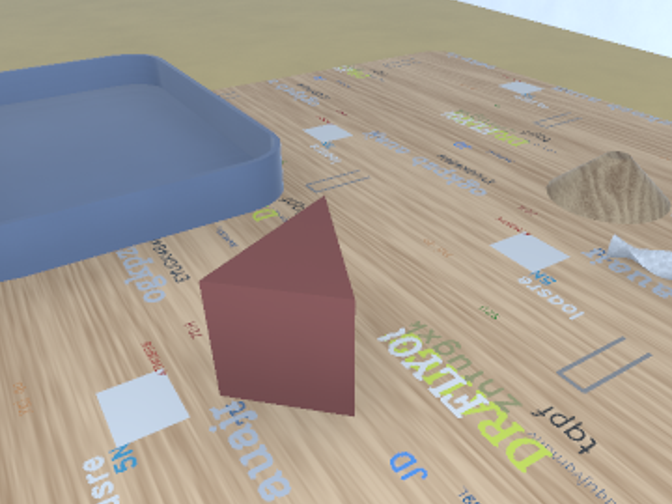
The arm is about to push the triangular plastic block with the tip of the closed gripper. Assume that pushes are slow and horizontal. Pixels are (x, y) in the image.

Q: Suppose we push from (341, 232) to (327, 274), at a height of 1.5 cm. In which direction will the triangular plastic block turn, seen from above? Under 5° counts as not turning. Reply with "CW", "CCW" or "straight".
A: straight
